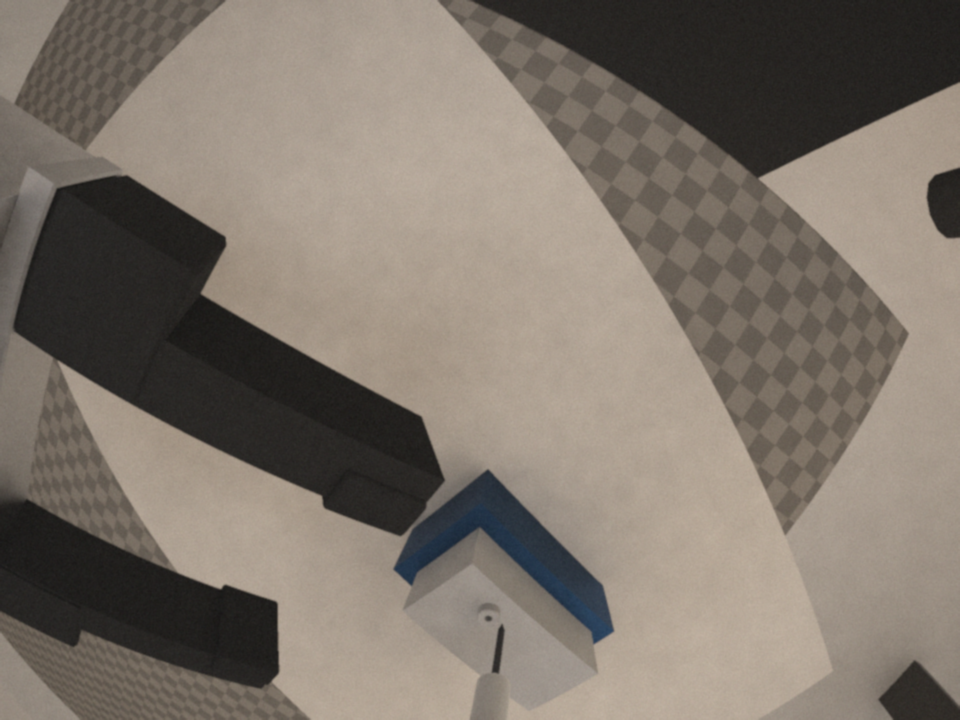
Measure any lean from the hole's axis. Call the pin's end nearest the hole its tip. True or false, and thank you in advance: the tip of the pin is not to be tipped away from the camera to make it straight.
False
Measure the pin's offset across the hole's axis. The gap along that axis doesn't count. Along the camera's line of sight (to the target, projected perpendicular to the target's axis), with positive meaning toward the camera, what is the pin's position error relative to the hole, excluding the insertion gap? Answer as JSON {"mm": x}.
{"mm": -1.9}
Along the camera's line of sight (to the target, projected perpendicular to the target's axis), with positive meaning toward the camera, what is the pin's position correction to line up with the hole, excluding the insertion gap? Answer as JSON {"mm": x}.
{"mm": 1.9}
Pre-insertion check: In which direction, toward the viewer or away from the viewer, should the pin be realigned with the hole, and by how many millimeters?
Toward the viewer, 1.9 mm
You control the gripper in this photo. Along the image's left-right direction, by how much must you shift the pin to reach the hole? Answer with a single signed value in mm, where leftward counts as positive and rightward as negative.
+5.5 mm
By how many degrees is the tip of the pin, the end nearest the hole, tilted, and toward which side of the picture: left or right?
2° to the right
